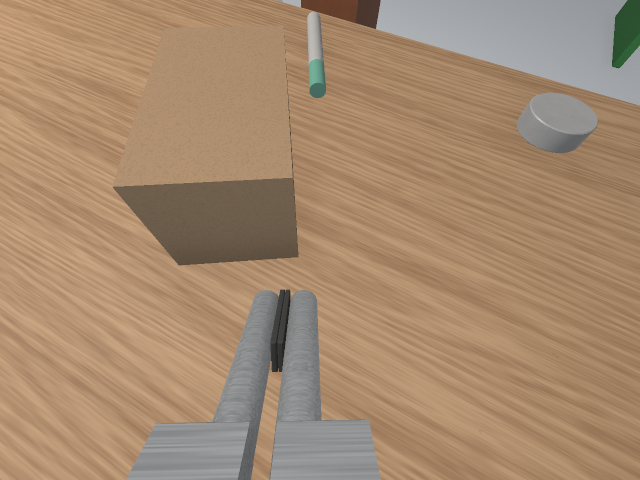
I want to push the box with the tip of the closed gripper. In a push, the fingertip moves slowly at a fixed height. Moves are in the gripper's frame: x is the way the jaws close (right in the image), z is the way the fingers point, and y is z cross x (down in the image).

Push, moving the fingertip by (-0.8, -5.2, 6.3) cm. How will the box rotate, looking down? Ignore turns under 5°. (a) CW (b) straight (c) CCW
c

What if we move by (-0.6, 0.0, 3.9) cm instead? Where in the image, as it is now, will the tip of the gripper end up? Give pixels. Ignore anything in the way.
(280, 264)

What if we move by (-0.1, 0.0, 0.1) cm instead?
(282, 300)

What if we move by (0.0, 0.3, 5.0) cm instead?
(292, 262)

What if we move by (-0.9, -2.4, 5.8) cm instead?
(276, 214)

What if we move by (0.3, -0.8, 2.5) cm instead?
(295, 262)

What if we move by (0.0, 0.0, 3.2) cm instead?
(290, 270)

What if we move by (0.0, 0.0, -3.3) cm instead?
(279, 351)
